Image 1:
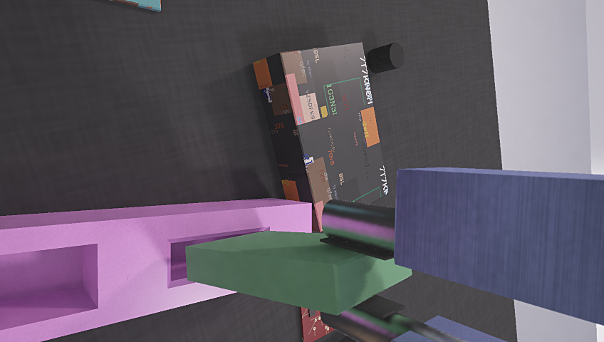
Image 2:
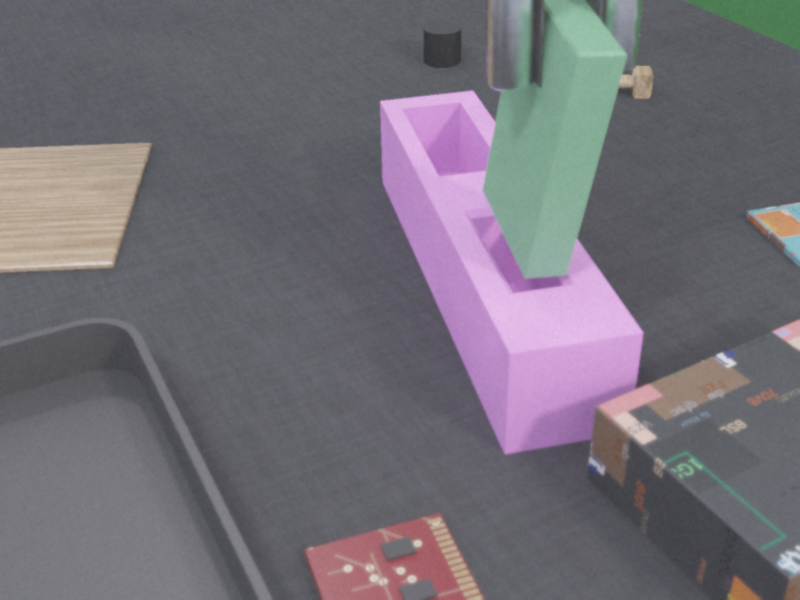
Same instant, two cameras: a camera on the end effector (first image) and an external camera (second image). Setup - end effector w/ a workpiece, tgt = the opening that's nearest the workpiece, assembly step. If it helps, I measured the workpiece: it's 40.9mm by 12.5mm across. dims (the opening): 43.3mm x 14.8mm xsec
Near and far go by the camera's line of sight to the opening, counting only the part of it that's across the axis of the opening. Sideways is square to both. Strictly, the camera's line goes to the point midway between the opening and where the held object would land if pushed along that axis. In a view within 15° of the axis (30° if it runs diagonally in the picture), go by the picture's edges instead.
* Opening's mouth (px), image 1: (223, 254)
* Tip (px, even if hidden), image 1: (230, 252)
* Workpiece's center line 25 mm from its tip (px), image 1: (271, 257)
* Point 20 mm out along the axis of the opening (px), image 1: (248, 264)
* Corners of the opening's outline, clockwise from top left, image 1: (172, 244), (266, 231), (266, 263), (172, 282)
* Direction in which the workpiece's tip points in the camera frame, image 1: [-0.74, 0.06, 0.66]
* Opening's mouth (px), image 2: (515, 245)
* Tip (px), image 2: (522, 232)
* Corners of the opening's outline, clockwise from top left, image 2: (471, 212), (517, 206), (565, 281), (514, 289)
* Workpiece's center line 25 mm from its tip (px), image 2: (538, 161)
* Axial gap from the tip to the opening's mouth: 4 mm
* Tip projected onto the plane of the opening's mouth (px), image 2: (521, 245)
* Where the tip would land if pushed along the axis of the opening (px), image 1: (225, 250)

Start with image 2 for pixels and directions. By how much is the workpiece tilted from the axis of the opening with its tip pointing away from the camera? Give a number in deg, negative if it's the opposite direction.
6

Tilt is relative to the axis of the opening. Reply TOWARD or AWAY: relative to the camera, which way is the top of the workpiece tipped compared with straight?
TOWARD

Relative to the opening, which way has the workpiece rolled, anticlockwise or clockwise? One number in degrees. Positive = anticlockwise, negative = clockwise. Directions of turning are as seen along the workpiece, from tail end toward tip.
1

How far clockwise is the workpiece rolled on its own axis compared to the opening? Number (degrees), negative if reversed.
-1

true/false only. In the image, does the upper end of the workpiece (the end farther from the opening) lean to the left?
false

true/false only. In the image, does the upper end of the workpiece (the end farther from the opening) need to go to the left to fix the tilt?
true
